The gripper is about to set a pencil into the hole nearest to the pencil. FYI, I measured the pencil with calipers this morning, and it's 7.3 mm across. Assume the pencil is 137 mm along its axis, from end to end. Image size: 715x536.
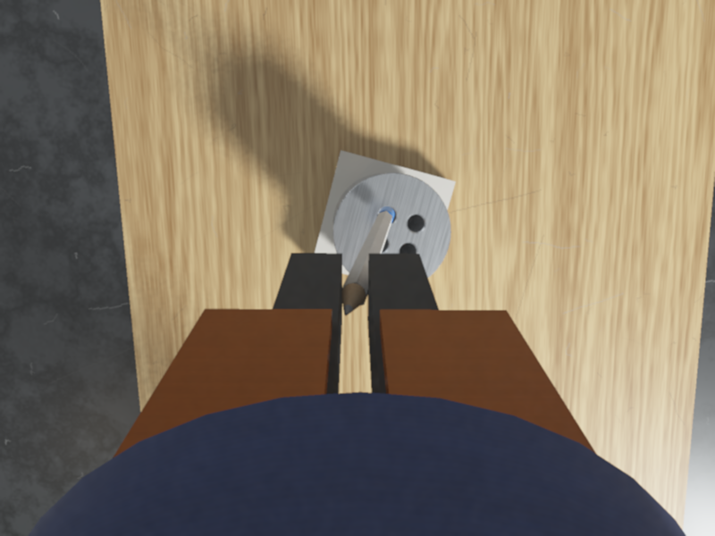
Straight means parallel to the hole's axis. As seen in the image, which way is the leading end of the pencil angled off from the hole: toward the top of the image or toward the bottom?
top
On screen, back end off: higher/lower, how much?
Lower, 6°
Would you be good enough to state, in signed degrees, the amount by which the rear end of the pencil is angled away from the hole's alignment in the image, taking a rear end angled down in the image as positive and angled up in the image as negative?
+6°
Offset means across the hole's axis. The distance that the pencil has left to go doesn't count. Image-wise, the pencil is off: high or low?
High
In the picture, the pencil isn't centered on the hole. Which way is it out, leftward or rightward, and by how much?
Leftward, 1 mm
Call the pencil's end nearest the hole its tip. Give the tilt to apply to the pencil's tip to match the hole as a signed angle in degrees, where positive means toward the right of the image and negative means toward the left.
-10°
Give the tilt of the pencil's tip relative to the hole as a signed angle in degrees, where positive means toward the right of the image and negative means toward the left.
+10°
